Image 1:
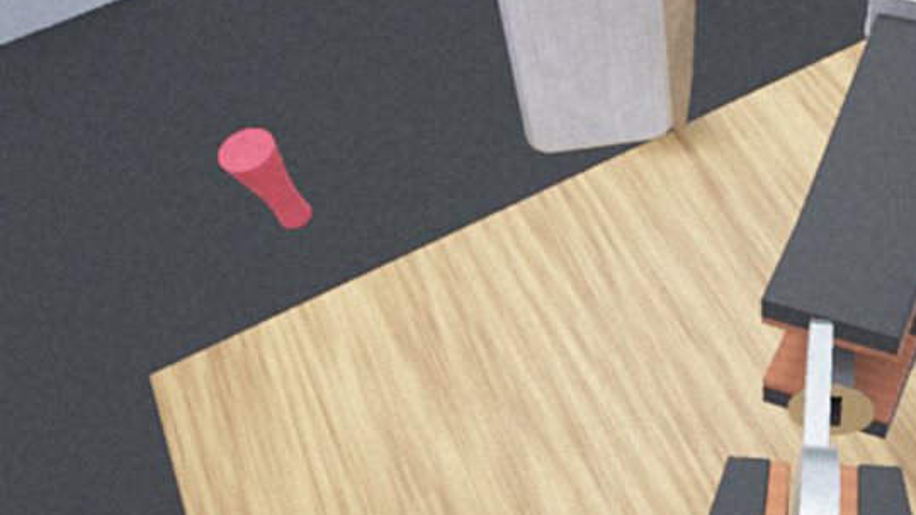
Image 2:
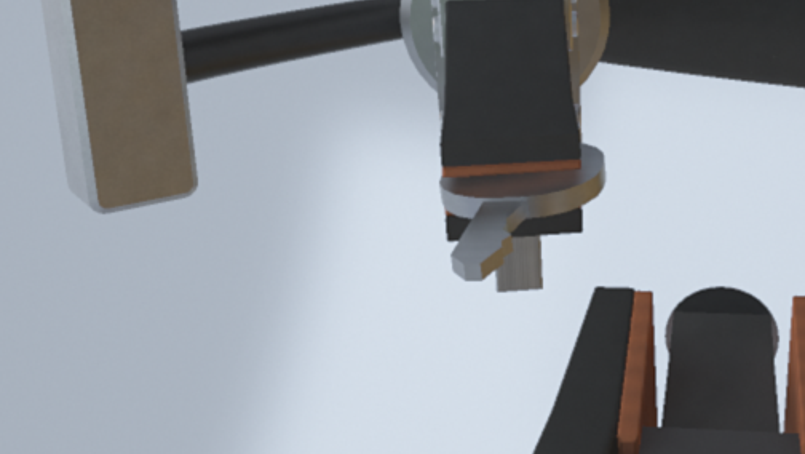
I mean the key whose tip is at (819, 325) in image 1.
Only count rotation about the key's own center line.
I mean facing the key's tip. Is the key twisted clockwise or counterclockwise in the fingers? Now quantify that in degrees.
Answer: counterclockwise, 4 degrees
